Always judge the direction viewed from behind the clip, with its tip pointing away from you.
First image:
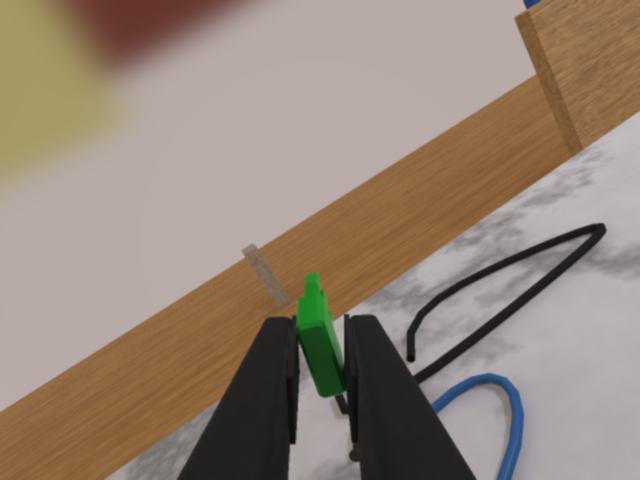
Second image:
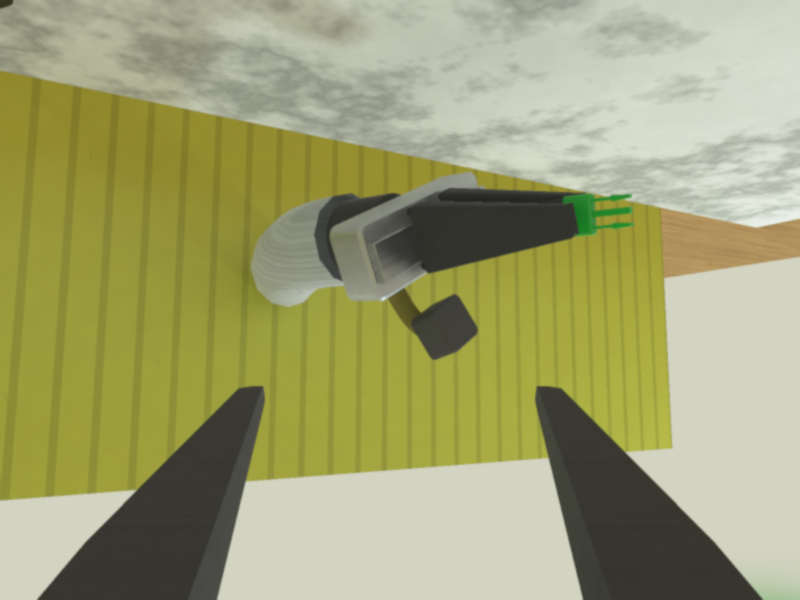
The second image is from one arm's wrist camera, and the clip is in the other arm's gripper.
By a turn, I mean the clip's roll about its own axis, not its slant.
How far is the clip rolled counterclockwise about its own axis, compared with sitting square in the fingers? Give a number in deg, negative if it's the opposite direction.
15.6

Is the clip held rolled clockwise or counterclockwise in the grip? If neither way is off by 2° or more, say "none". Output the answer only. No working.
Counterclockwise
